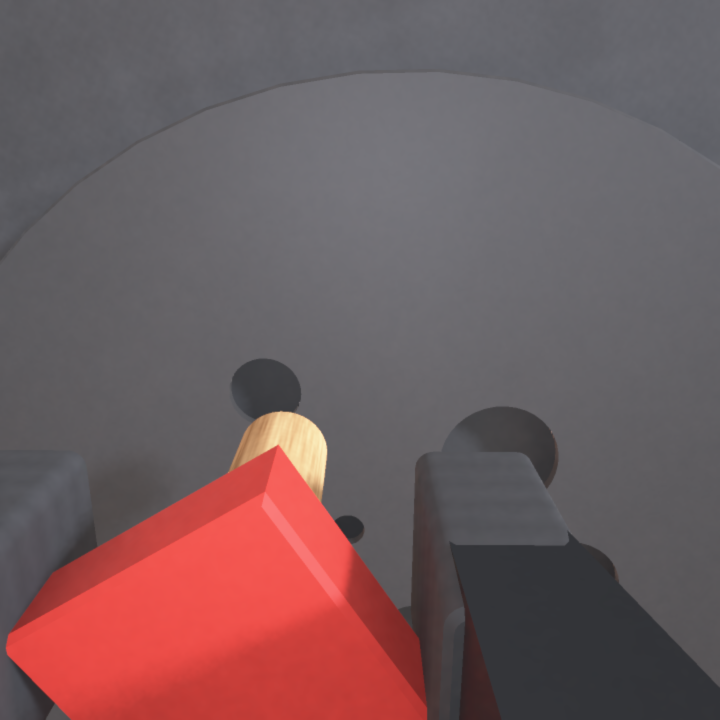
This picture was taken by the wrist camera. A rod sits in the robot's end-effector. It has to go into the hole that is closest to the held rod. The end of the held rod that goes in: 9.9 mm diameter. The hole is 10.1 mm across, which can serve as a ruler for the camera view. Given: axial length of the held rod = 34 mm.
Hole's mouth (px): [265, 392]
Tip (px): [283, 451]
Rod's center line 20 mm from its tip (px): [255, 558]
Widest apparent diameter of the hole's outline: 72 px
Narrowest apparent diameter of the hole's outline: 66 px
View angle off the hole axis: 22°
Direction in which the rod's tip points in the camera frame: [0.01, -0.32, 0.95]
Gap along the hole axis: 17.6 mm
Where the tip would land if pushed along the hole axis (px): [298, 396]
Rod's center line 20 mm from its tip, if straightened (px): [256, 555]
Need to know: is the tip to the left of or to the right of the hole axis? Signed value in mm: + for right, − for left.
4.5
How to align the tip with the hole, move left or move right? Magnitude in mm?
4.5 mm left
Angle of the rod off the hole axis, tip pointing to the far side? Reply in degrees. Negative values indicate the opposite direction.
-1
